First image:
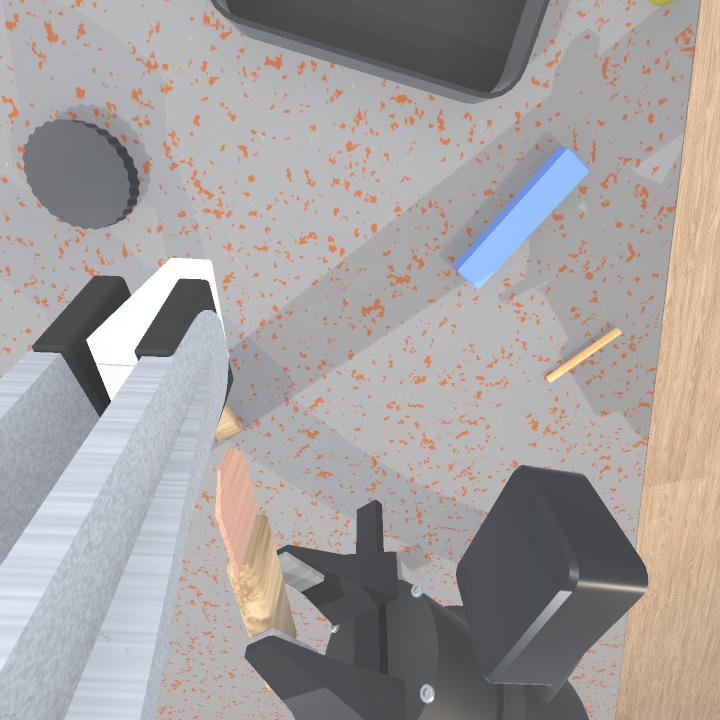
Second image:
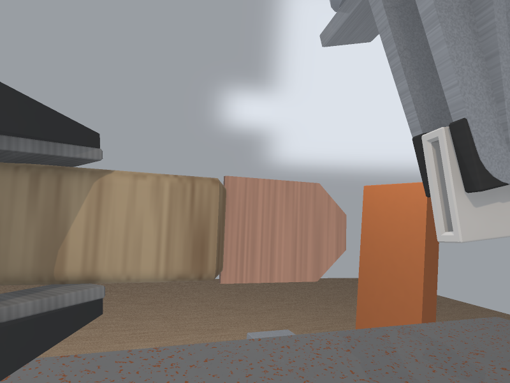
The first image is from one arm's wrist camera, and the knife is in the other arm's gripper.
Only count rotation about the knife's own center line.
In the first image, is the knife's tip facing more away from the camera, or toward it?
toward
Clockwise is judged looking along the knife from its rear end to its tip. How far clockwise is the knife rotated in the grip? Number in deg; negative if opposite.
1
